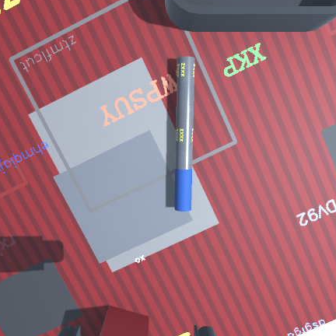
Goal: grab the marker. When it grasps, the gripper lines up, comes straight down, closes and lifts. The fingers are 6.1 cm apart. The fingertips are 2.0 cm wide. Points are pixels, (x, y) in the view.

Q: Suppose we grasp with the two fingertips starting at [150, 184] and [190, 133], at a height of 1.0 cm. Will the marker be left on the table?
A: Yes.
